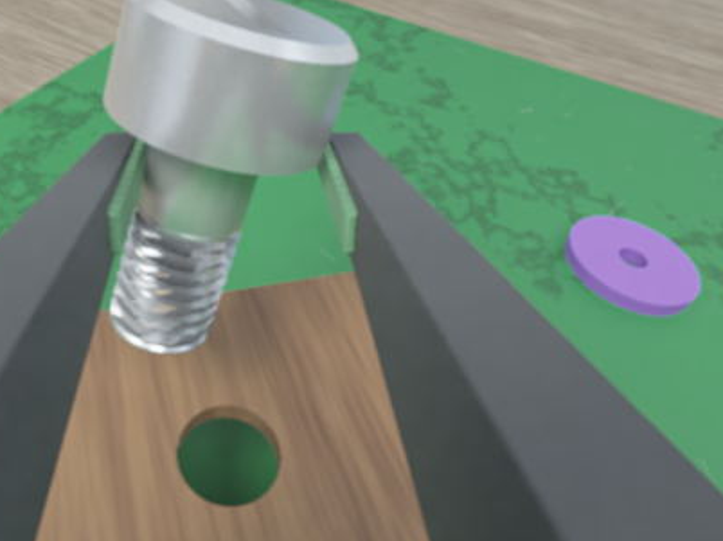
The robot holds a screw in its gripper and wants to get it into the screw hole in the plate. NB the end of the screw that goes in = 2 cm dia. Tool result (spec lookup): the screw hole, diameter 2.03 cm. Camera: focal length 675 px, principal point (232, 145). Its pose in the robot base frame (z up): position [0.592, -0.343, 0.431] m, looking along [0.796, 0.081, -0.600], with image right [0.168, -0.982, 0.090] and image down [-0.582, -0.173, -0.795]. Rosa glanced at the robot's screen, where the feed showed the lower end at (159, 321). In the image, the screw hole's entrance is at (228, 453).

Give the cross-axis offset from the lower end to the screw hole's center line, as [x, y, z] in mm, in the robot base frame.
[-12.3, -17.5, 0.0]

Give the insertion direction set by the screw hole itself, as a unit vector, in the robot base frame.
[0.00, 0.00, -1.00]

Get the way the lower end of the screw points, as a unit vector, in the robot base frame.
[-0.28, 0.14, -0.95]

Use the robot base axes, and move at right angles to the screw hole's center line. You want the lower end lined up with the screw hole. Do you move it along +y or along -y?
-y

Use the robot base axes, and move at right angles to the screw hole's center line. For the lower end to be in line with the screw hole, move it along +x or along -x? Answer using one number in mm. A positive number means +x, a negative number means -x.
-12.3

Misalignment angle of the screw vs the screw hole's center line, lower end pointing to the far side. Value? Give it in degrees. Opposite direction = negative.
-15.1

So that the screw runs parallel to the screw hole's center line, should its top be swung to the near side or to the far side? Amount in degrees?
15.1° to the near side

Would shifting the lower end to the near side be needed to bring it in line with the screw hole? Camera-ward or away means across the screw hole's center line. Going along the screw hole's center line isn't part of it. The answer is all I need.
Yes

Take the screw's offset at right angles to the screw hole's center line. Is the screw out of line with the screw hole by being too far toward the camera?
No

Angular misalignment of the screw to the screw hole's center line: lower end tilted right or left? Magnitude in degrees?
9.8° left

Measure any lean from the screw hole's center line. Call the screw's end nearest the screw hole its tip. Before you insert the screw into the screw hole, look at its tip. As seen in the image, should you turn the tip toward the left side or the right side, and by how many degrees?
The right side, 9.8 degrees

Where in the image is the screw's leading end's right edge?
(204, 332)

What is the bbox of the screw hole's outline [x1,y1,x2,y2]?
[176, 405, 281, 506]

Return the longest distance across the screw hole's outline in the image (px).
106

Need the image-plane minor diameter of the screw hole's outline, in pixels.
100

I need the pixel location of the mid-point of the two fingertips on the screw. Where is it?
(232, 146)

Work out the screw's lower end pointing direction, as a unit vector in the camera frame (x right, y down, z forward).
[-0.26, 0.89, 0.36]

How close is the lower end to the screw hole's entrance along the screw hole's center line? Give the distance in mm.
19.0 mm

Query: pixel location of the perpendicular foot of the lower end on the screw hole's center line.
(238, 396)
